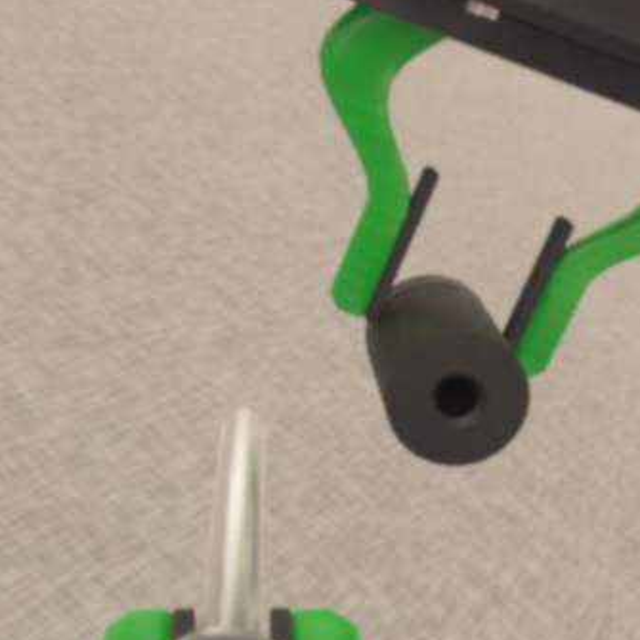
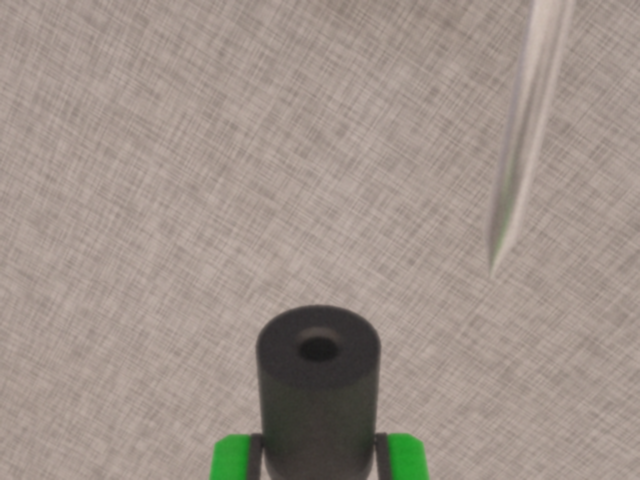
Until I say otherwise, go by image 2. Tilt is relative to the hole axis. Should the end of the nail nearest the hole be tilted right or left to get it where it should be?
right

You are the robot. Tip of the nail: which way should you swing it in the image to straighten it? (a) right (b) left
a

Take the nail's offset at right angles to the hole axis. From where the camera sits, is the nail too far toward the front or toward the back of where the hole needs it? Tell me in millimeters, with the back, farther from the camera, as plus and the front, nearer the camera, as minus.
+13.5 mm

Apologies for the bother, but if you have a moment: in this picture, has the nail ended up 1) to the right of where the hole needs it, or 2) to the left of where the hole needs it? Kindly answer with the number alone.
1

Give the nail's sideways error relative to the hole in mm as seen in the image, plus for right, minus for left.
+27.2 mm
